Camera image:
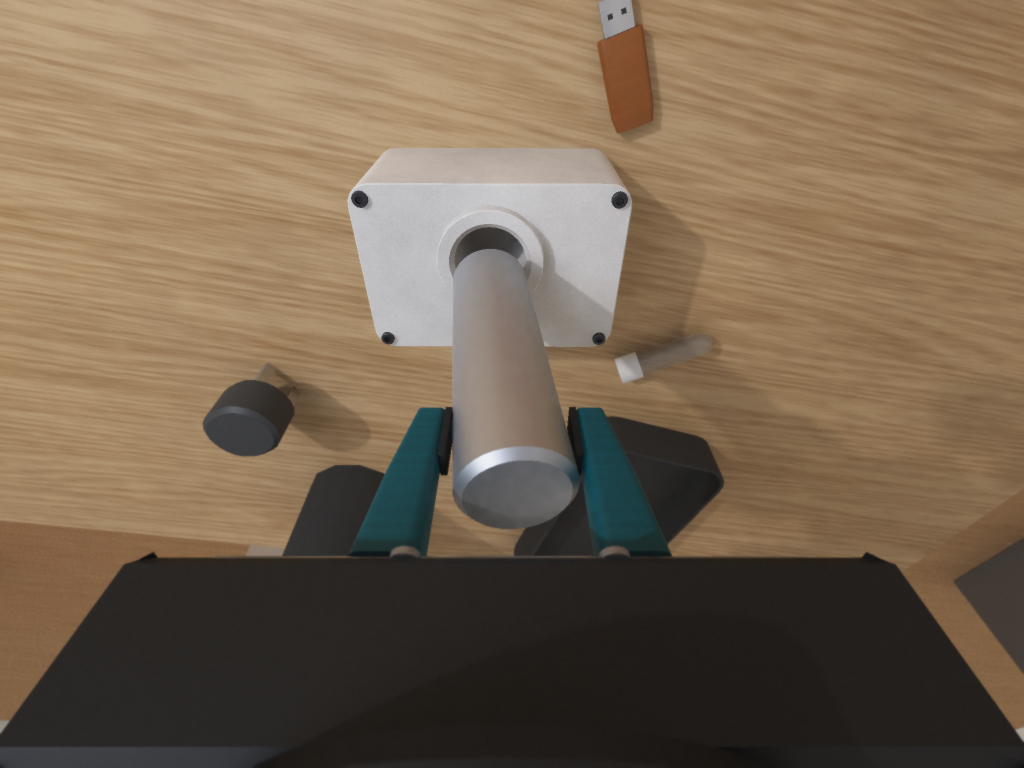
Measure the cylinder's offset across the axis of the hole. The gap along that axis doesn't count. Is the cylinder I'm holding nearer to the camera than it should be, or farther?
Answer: It's farther than it should be.
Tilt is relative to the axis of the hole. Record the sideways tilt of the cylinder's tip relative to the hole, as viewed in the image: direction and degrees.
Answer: Left, 6°
